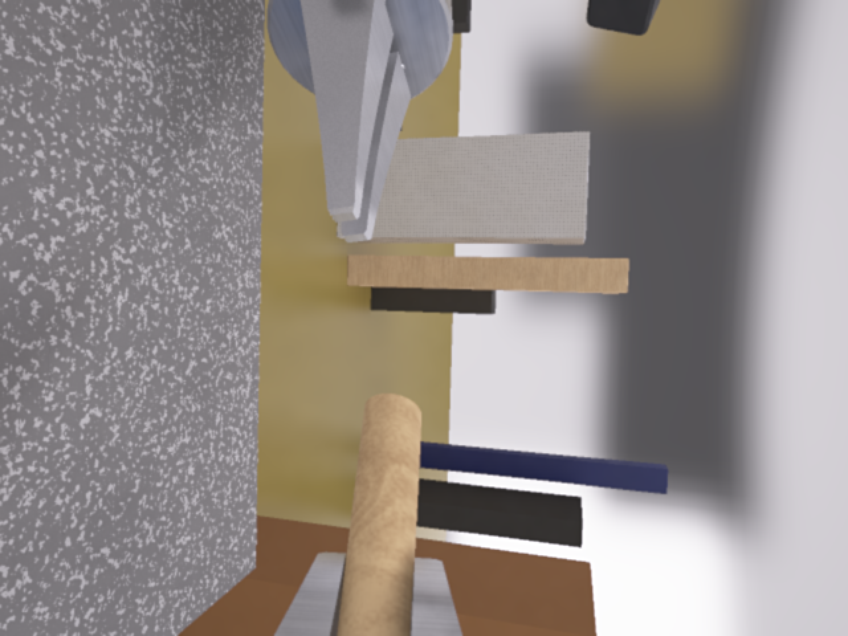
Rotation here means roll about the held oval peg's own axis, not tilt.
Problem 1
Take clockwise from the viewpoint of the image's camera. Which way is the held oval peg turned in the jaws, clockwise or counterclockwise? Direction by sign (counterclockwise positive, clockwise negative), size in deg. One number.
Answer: +12

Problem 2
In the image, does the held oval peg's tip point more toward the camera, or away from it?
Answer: Away
